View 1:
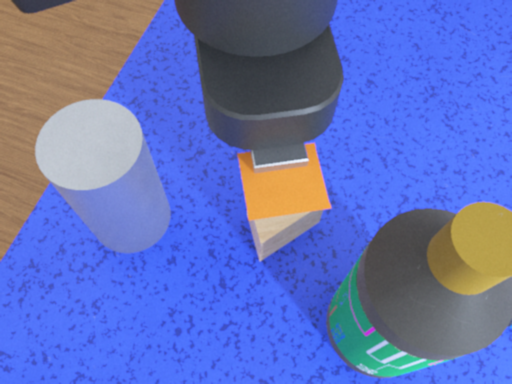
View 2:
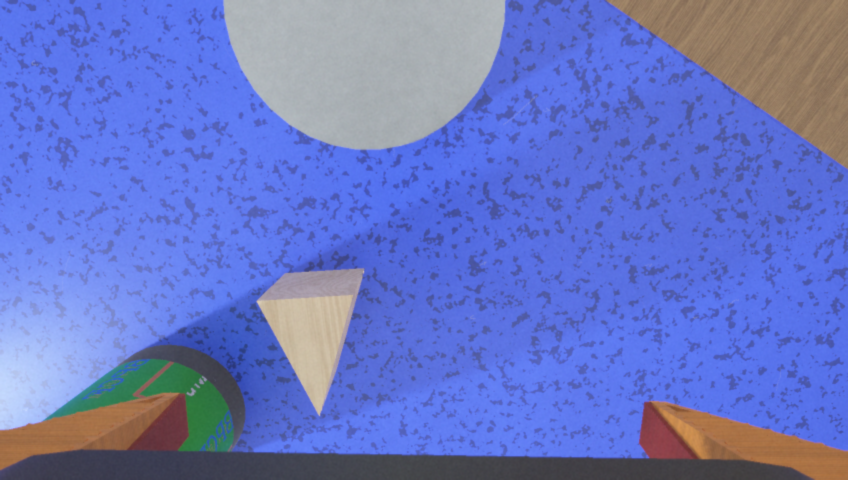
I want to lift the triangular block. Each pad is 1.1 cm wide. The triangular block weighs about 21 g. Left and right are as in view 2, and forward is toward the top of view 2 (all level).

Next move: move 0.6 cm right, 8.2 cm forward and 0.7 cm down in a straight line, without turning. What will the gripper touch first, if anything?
Nothing
